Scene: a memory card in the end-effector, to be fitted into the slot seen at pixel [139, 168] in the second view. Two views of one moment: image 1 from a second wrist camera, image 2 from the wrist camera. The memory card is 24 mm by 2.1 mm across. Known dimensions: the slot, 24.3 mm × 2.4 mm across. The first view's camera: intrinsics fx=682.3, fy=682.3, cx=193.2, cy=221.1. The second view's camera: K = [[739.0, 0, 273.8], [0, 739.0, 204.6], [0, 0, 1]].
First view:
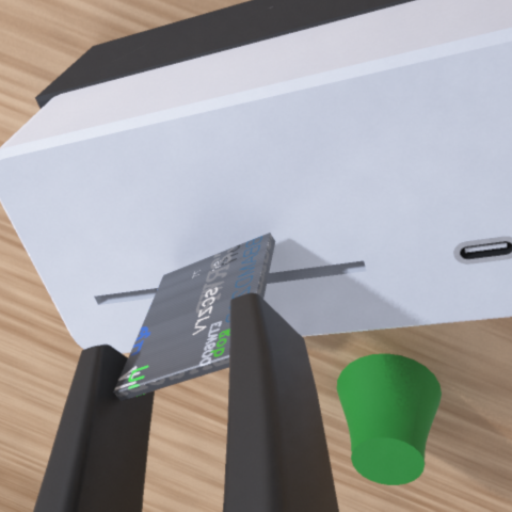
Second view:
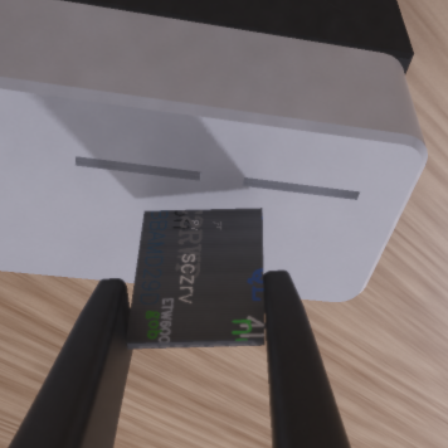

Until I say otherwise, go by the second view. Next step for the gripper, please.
Roll the memory card 13° clockwise, as seen from its rear end. Shift the memory card 13.3 mm left and 8.7 mm towards the camera. Then slide it straight in.
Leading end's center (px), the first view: [217, 258]
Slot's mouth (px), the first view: [300, 274]
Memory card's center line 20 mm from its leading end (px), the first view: [195, 326]
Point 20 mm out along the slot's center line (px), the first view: [287, 345]
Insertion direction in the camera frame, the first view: [0.24, -0.53, 0.81]
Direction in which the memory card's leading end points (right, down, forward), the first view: [0.21, -0.52, 0.83]
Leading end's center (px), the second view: [203, 212]
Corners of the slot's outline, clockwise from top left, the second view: [75, 156], [202, 172], [200, 180], [75, 165]
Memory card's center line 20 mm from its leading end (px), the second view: [199, 289]
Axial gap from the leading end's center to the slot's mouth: 2.3 mm
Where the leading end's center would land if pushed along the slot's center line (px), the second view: [204, 204]
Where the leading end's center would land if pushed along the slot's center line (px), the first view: [220, 251]

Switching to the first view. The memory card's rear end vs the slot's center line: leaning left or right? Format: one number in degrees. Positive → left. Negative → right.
-1

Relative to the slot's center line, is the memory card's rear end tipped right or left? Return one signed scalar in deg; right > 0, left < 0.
1
